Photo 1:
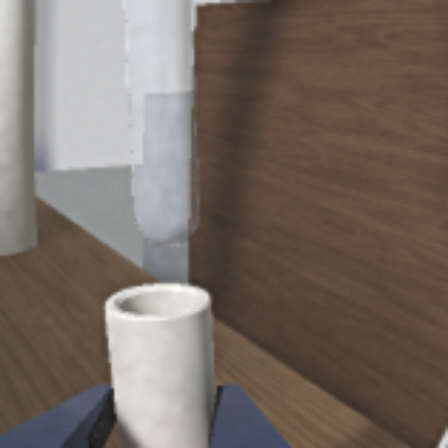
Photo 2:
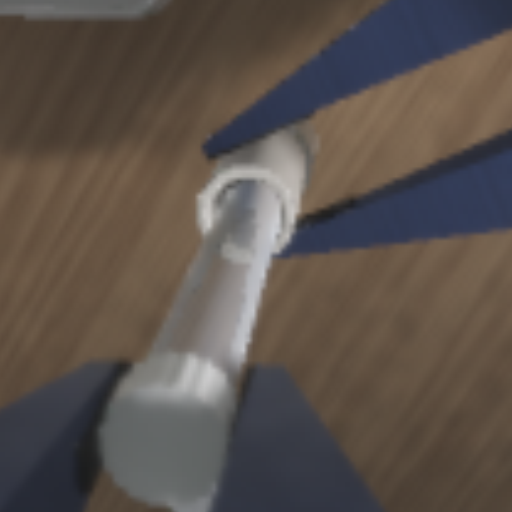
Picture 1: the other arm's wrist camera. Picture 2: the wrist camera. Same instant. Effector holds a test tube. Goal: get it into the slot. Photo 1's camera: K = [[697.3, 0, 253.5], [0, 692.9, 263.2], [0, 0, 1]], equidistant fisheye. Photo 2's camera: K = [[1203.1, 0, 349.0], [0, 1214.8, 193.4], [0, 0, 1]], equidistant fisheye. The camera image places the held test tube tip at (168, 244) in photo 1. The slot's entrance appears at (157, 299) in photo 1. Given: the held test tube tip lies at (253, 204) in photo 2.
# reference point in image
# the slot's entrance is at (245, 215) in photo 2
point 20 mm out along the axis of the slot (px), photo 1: (150, 188)
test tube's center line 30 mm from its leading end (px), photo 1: (160, 63)
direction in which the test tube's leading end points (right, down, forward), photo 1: [0.02, 0.96, 0.28]
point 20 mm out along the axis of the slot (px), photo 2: (234, 242)
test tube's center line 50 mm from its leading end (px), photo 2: (222, 287)
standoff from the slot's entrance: 11 mm
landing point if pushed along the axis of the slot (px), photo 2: (258, 190)
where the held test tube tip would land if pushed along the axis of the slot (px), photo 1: (172, 307)
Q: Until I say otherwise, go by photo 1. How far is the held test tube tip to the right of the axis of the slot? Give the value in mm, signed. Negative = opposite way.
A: 2
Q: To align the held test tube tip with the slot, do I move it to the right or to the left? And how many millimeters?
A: left, 2 mm
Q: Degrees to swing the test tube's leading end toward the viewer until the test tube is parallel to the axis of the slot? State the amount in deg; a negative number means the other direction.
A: 0
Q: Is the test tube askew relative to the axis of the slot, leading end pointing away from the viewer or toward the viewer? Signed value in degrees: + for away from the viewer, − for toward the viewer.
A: 0
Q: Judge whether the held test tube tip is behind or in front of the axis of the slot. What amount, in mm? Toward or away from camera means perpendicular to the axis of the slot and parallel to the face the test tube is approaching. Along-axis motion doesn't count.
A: in front, 5 mm
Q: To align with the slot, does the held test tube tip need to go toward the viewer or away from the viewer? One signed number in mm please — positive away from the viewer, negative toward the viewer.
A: 5
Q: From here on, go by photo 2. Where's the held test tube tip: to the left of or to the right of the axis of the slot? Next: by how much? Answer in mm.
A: right, 3 mm
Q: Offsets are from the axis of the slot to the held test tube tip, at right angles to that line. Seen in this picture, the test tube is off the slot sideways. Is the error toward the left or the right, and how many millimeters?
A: Toward the right, 3 mm
